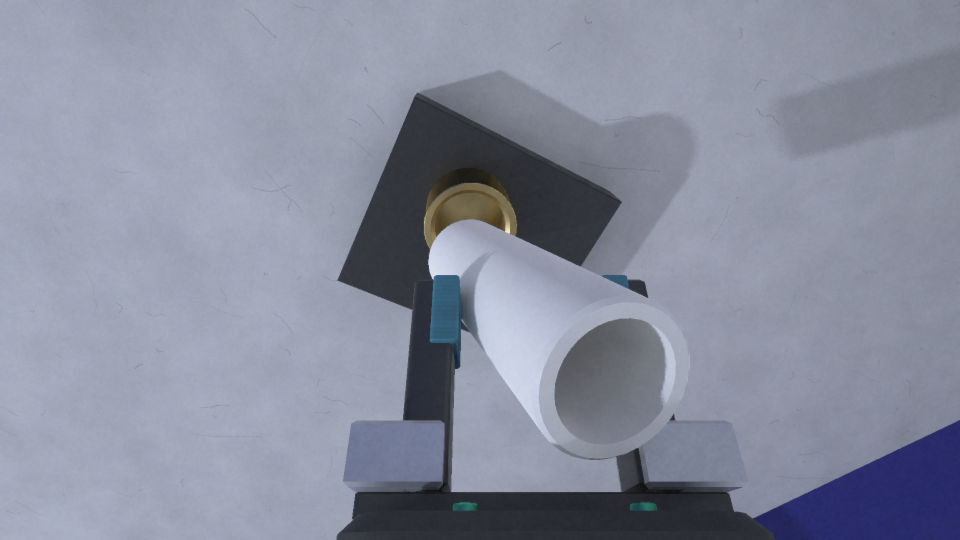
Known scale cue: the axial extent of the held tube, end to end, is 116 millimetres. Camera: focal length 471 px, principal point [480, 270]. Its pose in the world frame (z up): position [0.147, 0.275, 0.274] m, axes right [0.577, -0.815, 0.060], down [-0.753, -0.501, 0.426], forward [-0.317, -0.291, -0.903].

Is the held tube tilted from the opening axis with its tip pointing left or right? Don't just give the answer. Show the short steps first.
Tip at [469, 260]
50 mm back along its center line: [507, 291]
If it were straight, that would be at [475, 322]
The difference has a component of 34.8 px right
At about 3.05 px/mm, that's 34.8 / 3.05 = 11.4 mm
Its tail end leans asin(11.4 / 50) = 13° that way, so its tip points left
So: Left
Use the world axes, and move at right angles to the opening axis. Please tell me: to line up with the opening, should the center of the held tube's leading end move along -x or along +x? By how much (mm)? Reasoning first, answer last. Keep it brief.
Move right ≈ 2.2 mm, along [0.65, -0.76, 0.00]
Move to the far side ≈ -1.0 mm, along [-0.76, -0.65, 0.00]
x: 2.2 × 0.65 + -1.0 × -0.76 = 2.2 mm
So: +x, 2.2 mm
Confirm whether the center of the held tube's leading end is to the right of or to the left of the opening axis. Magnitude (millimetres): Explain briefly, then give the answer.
Tip at [469, 260], opening at [470, 228]
Gap along the axis ≈ 35.3 mm
Pushed straight in, it lands at [466, 231]
Its miss has a component of 4.4 px left
Scale that way ≈ 2.03 px/mm
Offset = 4.4 / 2.03 = 2.2 mm
So: Left, 2.2 mm
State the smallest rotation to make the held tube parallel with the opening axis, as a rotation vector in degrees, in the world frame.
[-3, -16, 0]
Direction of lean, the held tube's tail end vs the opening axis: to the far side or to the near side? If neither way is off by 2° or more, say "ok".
Near side
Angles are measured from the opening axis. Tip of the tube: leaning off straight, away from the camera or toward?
Away
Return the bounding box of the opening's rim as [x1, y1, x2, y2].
[434, 194, 505, 261]
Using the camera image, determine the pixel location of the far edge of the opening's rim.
[474, 261]
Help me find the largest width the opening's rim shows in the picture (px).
71 px
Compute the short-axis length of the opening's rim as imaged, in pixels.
67 px
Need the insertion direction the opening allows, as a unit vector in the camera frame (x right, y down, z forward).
[-0.06, -0.43, 0.90]
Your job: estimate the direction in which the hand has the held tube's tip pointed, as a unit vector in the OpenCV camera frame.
[-0.27, -0.22, 0.94]
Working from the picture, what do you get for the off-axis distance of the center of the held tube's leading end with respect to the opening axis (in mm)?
2.4 mm
